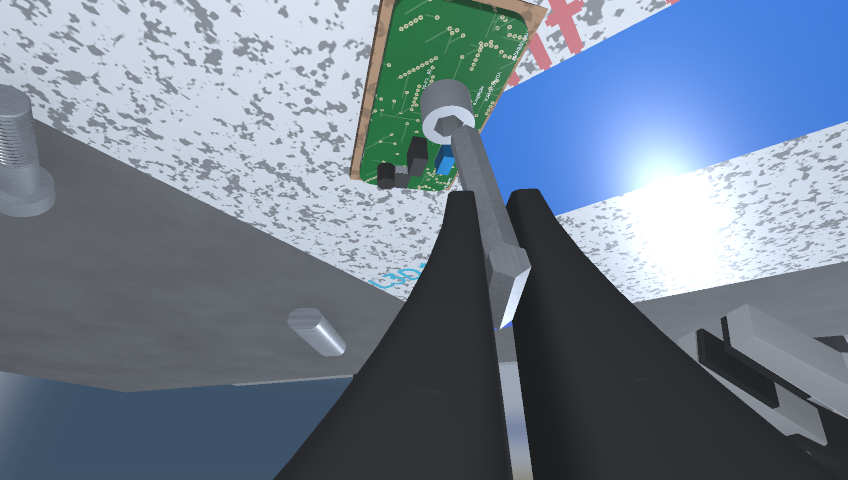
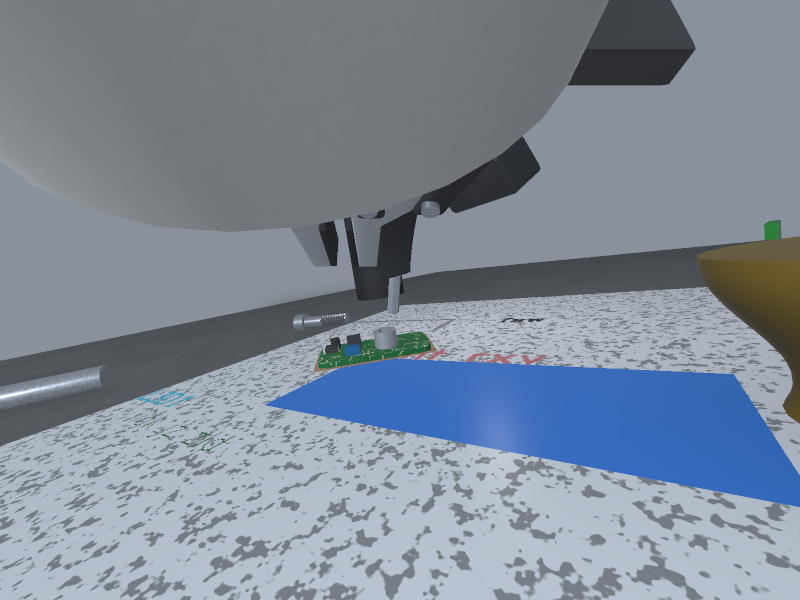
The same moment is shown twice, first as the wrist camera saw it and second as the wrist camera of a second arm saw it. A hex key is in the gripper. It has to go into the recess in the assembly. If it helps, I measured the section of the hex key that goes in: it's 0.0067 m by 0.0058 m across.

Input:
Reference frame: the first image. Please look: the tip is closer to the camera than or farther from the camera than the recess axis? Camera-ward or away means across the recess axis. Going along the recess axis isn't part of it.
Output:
closer

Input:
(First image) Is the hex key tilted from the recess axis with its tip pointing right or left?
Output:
left

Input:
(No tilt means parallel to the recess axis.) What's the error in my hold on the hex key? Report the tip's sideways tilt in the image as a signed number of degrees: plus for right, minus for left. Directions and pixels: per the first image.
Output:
-5°

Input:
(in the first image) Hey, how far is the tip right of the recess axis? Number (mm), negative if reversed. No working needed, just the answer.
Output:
3.1

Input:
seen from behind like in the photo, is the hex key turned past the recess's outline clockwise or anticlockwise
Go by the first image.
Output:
anticlockwise

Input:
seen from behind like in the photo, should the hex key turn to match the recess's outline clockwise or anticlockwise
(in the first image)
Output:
clockwise

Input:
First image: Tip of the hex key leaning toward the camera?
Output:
No
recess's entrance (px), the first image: x=448, y=126
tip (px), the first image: x=464, y=136
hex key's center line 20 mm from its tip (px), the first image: x=484, y=201
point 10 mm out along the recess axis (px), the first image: x=453, y=158
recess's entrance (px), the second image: x=384, y=330
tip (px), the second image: x=393, y=312
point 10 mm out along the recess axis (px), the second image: x=381, y=312
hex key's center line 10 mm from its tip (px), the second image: x=394, y=294
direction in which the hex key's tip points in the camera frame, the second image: [-0.05, 0.98, 0.17]
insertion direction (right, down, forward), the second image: [0.14, 0.97, 0.18]
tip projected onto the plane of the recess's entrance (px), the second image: x=395, y=328
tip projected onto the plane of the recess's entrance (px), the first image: x=459, y=106

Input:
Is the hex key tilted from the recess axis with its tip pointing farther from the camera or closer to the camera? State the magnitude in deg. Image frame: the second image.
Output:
1° closer
